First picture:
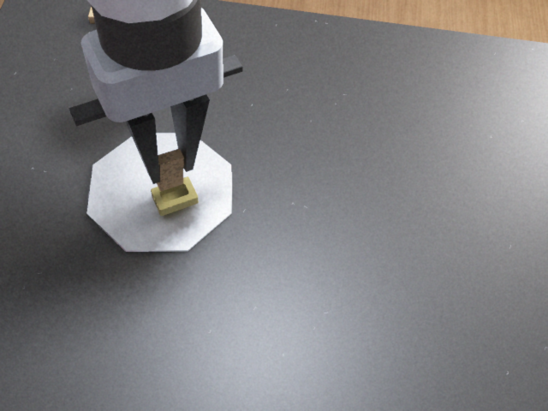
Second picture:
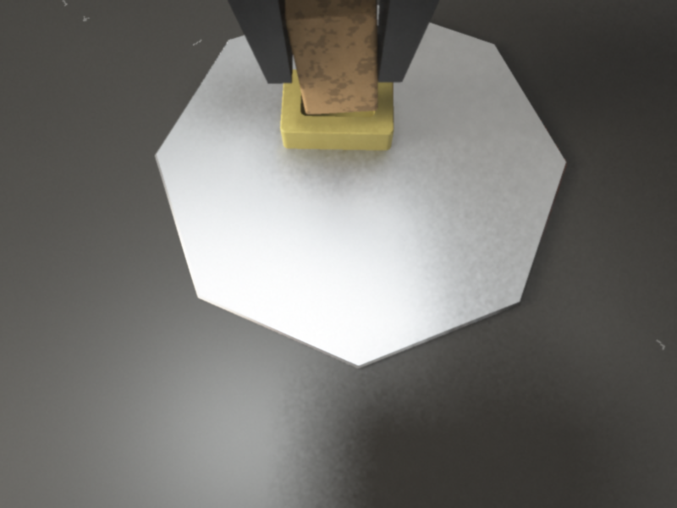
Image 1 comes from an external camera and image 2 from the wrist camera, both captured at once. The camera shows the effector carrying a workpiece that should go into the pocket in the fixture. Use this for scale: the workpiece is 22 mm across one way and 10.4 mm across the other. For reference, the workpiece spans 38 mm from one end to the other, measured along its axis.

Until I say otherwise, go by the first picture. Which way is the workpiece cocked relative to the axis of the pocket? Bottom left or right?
Left
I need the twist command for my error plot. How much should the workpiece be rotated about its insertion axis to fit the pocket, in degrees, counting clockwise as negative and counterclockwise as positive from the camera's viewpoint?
-2°
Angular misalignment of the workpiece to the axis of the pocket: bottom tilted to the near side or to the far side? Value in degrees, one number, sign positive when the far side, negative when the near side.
-1
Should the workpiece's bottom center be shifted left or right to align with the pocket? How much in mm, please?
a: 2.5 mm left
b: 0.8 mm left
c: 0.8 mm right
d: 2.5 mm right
d
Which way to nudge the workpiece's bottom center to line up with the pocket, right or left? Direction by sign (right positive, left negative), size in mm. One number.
2.5
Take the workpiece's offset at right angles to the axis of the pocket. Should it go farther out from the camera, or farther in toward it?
Farther in toward the camera, 5.1 mm.
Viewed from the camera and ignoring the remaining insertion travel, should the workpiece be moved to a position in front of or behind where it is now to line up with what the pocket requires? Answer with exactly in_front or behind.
in_front
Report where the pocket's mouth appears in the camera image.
(174, 192)
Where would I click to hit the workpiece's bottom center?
(170, 183)
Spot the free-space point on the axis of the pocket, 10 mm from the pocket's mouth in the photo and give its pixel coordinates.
(173, 186)
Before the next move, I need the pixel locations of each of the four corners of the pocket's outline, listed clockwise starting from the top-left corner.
(158, 191), (184, 183), (189, 193), (163, 202)
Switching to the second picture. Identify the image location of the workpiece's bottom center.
(341, 98)
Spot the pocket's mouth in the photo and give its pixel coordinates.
(337, 100)
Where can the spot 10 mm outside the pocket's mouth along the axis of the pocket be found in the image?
(337, 80)
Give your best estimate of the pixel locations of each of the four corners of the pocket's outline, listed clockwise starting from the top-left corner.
(301, 83), (374, 85), (374, 117), (299, 115)
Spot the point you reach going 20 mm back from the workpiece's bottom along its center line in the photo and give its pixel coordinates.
(336, 53)
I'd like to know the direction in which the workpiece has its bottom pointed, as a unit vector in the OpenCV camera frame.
[0.07, 0.34, 0.94]
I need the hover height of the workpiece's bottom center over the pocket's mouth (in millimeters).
8.3
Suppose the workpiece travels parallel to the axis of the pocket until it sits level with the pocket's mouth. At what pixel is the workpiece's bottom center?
(341, 114)
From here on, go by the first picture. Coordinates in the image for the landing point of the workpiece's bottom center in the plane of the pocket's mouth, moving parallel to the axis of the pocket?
(170, 188)
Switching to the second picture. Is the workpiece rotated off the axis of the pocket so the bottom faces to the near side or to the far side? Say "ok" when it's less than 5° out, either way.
ok
